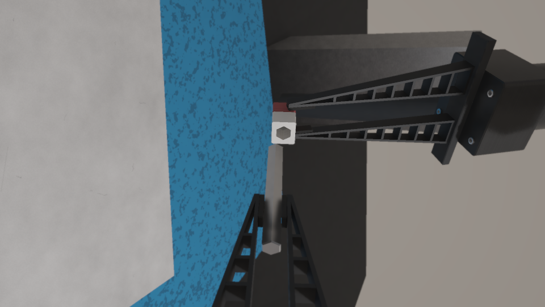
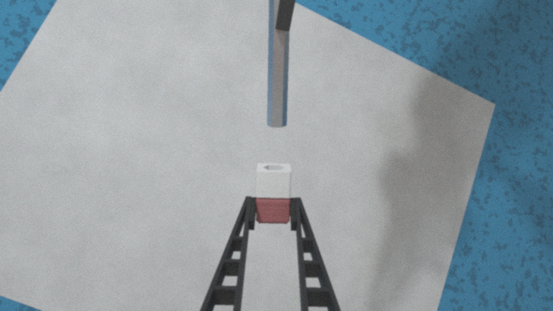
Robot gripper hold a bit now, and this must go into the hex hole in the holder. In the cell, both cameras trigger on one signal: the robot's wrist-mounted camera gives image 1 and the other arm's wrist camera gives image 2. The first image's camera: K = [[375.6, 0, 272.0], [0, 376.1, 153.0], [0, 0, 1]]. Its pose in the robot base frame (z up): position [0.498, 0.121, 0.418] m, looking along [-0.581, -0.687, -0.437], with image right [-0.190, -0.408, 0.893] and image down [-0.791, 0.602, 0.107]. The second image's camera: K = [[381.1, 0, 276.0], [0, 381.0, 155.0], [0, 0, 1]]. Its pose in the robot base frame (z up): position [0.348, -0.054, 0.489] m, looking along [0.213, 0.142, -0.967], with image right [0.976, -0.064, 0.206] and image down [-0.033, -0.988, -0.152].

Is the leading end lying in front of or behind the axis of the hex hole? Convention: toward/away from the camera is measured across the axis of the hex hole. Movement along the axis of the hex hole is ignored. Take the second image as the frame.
Behind
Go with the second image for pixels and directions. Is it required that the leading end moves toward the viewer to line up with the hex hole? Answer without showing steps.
Yes
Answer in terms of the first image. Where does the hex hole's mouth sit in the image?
(283, 133)
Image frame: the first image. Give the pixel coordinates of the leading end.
(275, 149)
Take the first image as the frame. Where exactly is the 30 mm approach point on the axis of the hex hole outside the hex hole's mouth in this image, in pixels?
(283, 166)
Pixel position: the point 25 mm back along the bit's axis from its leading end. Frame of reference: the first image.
(274, 180)
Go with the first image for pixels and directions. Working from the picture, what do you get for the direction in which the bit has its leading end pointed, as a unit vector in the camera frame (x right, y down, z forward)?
[0.03, -0.60, 0.80]
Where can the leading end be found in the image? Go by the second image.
(276, 126)
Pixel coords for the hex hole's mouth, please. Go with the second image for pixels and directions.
(273, 167)
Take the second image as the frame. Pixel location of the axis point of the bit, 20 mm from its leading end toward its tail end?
(277, 79)
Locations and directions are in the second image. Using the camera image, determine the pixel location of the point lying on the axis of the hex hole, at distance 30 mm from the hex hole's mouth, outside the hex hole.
(275, 97)
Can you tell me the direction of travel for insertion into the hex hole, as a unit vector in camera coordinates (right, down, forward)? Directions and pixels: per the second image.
[-0.02, 0.97, 0.25]
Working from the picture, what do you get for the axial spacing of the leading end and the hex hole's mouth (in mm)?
17
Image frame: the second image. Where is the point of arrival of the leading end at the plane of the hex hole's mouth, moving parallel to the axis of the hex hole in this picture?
(276, 164)
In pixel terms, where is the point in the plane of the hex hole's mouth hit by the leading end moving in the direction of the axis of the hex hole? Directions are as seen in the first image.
(276, 131)
